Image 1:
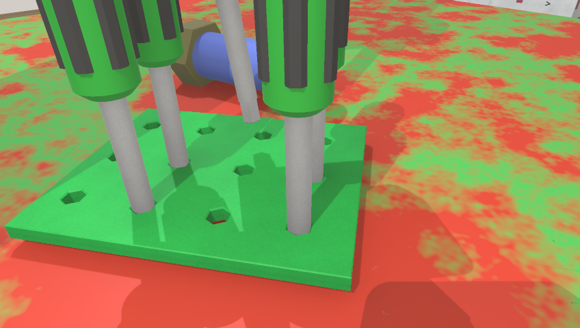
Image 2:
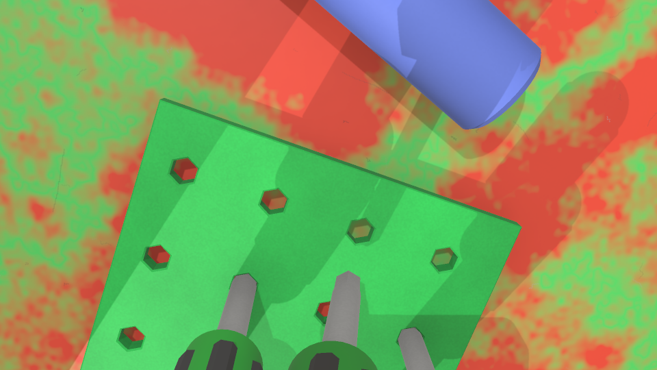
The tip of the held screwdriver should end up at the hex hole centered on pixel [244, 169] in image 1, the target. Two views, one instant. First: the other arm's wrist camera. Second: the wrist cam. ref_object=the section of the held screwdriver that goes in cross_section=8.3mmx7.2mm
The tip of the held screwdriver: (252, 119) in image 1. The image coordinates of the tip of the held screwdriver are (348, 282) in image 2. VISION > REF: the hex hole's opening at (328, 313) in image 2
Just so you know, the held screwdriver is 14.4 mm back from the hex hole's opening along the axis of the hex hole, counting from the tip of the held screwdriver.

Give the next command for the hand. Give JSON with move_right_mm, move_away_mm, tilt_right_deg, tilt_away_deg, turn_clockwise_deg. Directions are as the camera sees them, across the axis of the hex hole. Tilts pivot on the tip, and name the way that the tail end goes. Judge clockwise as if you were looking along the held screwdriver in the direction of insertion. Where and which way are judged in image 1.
{"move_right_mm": -5.5, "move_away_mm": -17.3, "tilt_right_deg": 7, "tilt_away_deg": -2, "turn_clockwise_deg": 19}
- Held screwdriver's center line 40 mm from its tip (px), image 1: (232, 27)
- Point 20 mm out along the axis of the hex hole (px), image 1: (239, 127)
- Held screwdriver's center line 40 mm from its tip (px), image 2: (339, 344)
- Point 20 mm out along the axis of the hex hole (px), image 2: (330, 343)
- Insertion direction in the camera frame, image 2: [-0.03, -0.24, 0.97]
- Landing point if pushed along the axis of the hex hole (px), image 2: (345, 265)
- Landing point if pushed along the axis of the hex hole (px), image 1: (254, 147)

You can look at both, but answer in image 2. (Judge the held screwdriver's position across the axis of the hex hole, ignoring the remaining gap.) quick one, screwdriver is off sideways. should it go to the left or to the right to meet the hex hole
to the left

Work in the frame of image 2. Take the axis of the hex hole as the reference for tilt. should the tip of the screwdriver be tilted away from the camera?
no

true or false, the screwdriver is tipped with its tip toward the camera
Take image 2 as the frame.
false
